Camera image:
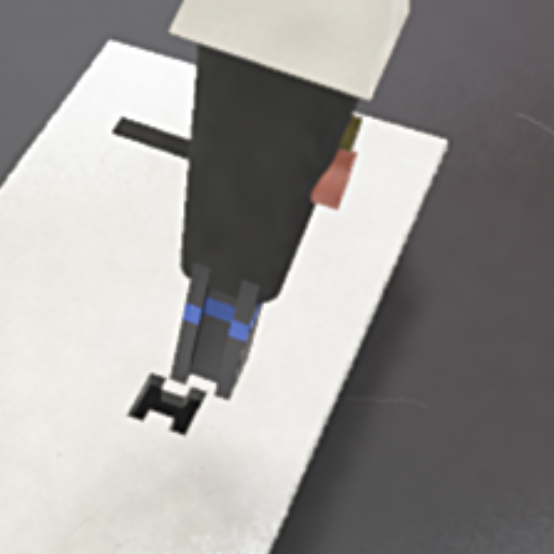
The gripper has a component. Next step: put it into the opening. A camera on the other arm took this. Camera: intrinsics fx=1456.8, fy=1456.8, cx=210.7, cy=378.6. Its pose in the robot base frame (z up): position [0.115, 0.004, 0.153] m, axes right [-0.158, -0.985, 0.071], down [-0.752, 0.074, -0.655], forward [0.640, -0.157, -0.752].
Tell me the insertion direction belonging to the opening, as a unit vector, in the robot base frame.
[0.00, 0.00, -1.00]

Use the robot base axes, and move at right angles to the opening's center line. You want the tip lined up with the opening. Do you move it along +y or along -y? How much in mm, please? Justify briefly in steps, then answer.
Move right ≈ -4.6 mm, along [-0.22, -0.98, 0.00]
Move to the far side ≈ 3.5 mm, along [0.98, -0.22, 0.00]
y: -4.6 × -0.98 + 3.5 × -0.22 = 3.7 mm
=> 3.7 mm +y

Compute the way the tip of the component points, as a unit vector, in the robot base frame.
[0.02, 0.08, -1.00]

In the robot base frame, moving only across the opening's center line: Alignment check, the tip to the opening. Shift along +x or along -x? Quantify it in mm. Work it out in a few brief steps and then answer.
Move right ≈ -4.6 mm, along [-0.22, -0.98, 0.00]
Move to the far side ≈ 3.5 mm, along [0.98, -0.22, 0.00]
x: -4.6 × -0.22 + 3.5 × 0.98 = 4.4 mm
=> 4.4 mm +x

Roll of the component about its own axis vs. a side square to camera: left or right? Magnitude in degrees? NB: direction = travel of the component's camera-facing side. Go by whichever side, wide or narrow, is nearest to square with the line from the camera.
9° left

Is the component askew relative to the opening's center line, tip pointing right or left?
Left

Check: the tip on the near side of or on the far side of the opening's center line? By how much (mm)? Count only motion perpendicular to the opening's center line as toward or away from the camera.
3.5 mm to the near side

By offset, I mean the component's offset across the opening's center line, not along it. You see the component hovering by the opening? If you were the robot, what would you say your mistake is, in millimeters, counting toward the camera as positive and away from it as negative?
+3.5 mm
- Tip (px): x=209, y=369
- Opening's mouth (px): x=167, y=403
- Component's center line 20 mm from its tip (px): x=238, y=245
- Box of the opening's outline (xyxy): [127, 374, 207, 434]
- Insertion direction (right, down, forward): [-0.07, 0.66, 0.75]
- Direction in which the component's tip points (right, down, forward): [-0.16, 0.65, 0.75]
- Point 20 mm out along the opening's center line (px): x=176, y=288
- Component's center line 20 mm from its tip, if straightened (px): x=222, y=243
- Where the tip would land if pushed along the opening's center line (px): x=202, y=429
